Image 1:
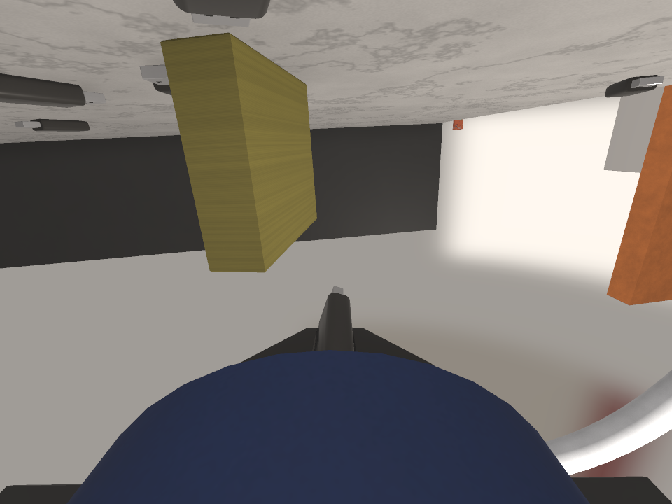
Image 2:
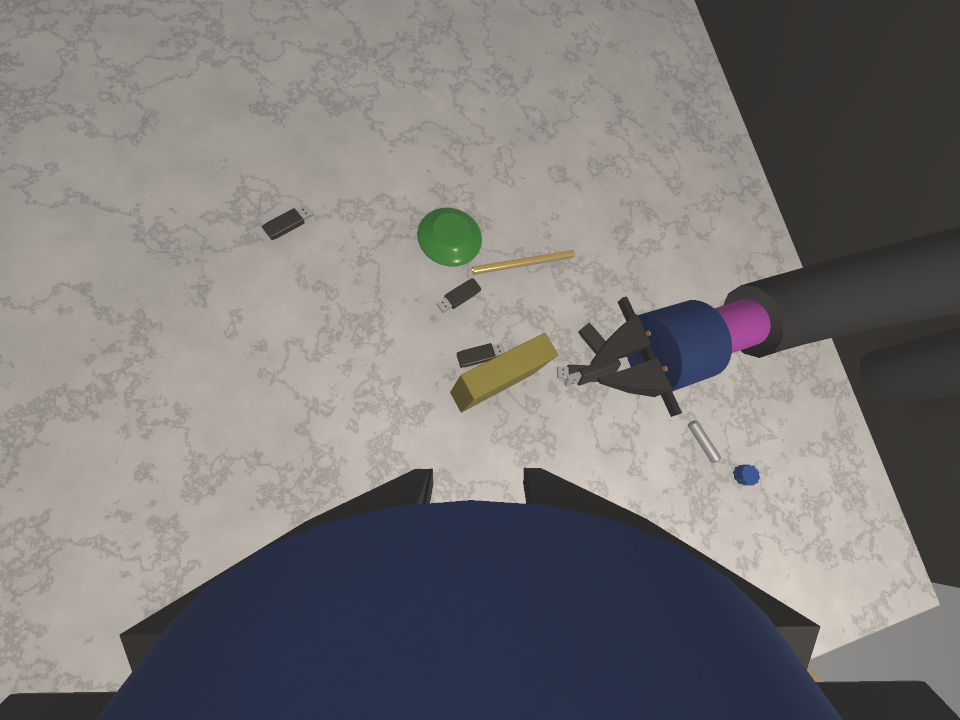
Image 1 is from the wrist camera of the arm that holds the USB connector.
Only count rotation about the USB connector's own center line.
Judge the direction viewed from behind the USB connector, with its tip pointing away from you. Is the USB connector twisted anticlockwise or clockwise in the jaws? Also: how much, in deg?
clockwise, 18 degrees

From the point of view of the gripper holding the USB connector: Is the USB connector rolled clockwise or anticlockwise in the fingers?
clockwise

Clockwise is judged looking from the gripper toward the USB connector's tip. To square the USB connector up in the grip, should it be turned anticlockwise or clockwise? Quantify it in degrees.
anticlockwise, 18 degrees
